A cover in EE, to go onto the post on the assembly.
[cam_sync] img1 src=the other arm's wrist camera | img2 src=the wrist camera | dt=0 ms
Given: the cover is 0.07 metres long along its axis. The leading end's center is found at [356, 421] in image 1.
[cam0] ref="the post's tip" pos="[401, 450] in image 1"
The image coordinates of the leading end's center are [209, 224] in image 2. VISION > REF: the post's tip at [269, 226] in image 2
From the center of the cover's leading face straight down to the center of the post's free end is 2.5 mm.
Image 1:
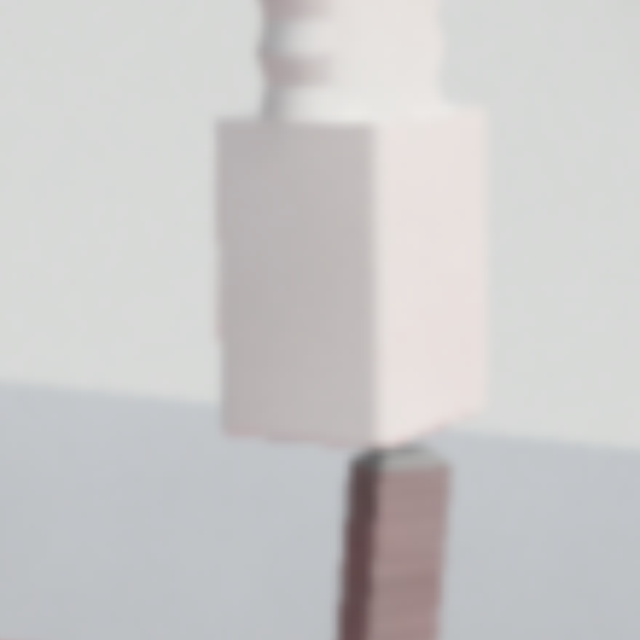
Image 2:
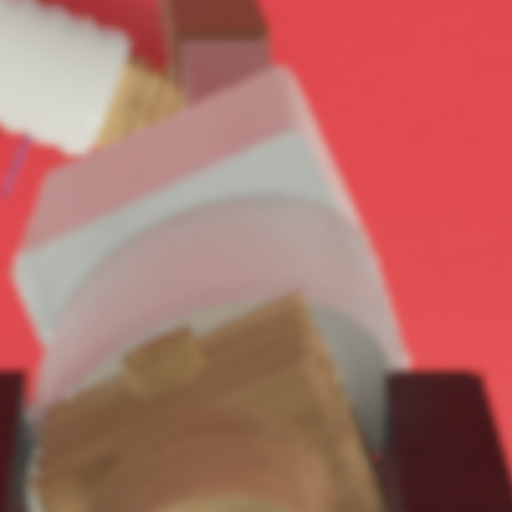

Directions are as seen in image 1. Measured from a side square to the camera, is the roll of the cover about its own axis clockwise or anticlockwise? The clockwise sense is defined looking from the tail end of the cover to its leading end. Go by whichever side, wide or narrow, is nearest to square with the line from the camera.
Clockwise
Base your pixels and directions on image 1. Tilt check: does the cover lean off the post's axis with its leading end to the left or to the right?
Right
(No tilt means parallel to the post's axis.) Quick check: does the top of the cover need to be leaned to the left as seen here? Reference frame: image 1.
No.
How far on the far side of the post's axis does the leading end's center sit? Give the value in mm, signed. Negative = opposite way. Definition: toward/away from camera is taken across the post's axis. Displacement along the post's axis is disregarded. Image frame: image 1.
-1.8
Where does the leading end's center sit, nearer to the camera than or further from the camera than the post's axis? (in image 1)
Nearer
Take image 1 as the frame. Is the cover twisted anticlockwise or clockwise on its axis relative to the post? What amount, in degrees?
Anticlockwise, 25°
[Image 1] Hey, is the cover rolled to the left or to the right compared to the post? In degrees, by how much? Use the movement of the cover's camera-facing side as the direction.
Right, 25°
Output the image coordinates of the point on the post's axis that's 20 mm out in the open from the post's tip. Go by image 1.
[420, 207]
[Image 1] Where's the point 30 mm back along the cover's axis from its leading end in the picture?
[351, 44]
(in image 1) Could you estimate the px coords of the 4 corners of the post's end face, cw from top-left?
[368, 449], [419, 444], [435, 450], [384, 455]
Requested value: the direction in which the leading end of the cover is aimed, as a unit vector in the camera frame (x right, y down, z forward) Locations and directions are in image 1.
[0.02, 0.96, 0.29]
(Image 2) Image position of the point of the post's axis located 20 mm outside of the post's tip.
[296, 323]
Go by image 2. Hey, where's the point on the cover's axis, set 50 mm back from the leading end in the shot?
[211, 460]
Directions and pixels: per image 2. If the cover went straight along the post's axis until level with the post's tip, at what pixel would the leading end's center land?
[207, 213]
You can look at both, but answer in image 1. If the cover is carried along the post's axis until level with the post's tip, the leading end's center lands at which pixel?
[354, 451]
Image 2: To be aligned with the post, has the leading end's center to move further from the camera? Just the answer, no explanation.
Yes
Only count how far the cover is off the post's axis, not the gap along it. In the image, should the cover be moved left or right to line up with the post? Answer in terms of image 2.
Right
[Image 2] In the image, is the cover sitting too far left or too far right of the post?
Left
